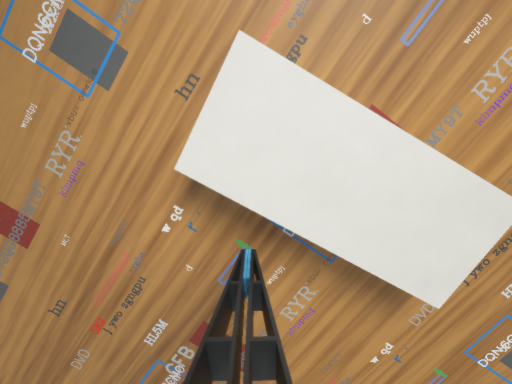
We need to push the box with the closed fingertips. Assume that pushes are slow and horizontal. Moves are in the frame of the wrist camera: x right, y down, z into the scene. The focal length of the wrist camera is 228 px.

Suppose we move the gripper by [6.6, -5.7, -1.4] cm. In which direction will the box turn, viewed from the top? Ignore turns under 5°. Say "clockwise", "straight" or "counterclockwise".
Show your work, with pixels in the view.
The push goes from [248, 258] to [366, 164].
In the view, it goes mostly right.
The center of mass is at [343, 183].
The push's line passes through the center of mass.
Pushing right, through the center of mass, slides it with almost no turn.
Answer: straight
